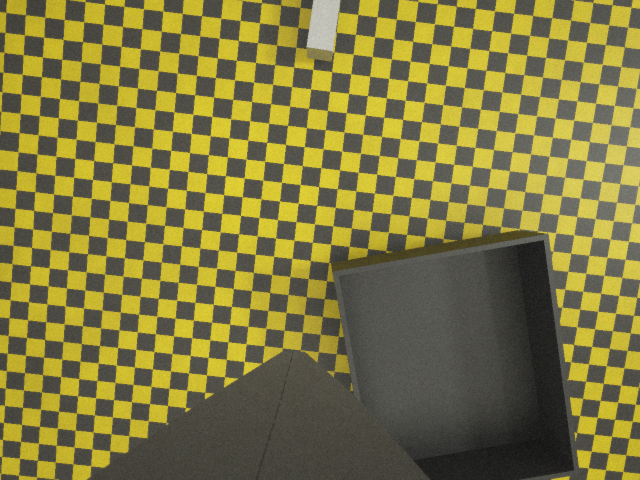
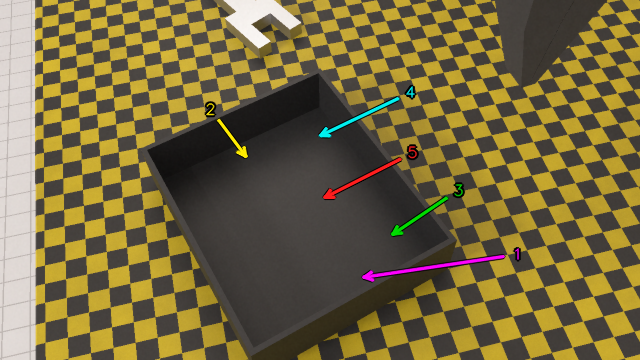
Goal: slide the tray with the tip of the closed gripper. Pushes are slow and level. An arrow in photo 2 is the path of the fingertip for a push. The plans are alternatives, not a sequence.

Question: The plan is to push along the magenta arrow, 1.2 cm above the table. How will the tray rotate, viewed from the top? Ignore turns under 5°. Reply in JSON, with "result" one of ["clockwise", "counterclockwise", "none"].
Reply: {"result": "clockwise"}

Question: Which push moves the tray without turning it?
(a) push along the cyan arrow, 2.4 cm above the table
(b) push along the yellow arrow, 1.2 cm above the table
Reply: (b)
